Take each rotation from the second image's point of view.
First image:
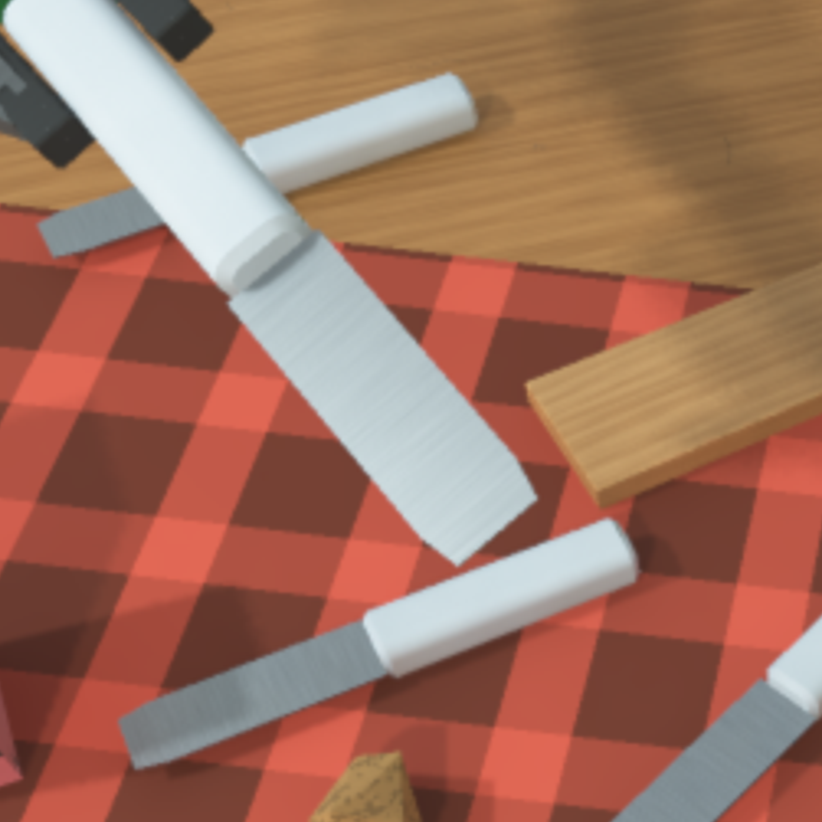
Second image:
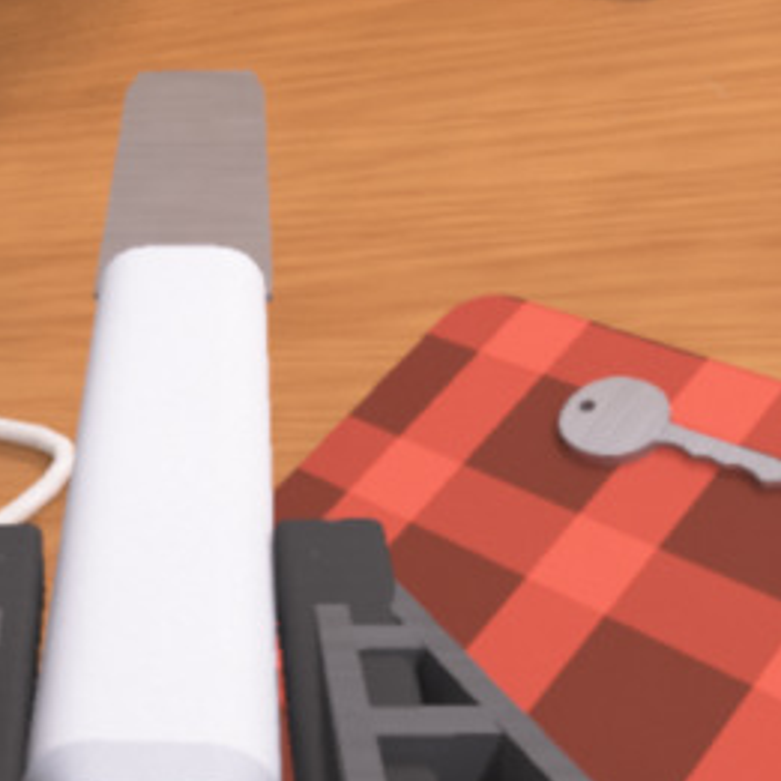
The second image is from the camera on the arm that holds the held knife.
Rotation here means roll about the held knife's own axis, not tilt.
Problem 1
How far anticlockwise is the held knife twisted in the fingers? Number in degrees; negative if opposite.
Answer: 0
